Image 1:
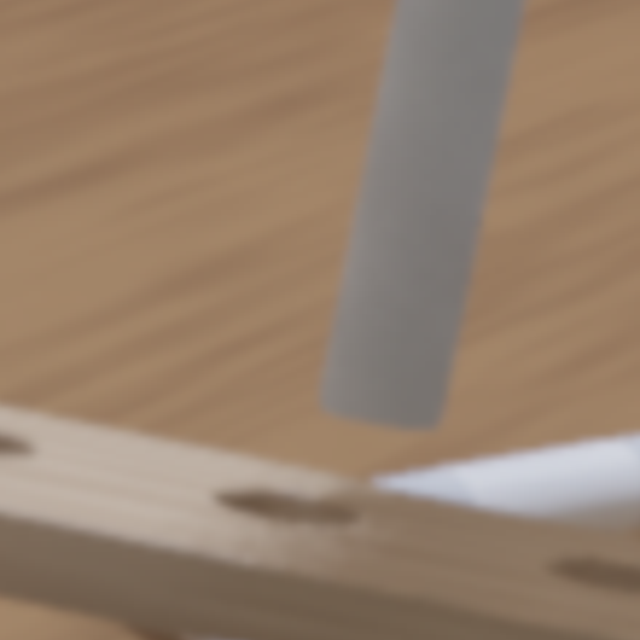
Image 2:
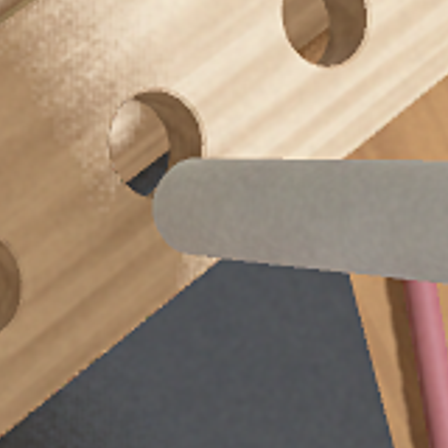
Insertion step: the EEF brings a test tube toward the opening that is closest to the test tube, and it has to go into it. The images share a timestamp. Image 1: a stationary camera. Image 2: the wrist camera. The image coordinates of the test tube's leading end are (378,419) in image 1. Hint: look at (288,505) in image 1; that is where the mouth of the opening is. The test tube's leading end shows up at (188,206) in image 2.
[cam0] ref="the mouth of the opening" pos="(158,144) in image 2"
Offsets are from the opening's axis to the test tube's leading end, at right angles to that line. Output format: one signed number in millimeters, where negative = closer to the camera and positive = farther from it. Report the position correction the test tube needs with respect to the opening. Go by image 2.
2
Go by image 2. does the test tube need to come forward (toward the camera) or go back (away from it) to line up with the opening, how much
back, 2 mm
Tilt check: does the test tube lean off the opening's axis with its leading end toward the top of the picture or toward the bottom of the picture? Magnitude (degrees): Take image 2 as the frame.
5° up
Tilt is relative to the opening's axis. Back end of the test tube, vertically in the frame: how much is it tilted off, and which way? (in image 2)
5°, down
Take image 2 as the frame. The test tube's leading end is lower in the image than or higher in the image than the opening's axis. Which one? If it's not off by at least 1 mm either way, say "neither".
lower
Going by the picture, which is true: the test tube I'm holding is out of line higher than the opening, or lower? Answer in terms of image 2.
lower
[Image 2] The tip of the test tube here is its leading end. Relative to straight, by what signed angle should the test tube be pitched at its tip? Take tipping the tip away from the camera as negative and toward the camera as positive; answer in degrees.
-2°
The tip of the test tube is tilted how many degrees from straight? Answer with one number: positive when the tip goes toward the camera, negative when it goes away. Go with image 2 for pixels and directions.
+2°
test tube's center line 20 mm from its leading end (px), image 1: (430,157)
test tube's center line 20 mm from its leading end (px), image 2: (331,215)
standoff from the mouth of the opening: 7 mm
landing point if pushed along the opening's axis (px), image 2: (152,209)
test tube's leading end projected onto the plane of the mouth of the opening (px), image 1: (364,506)
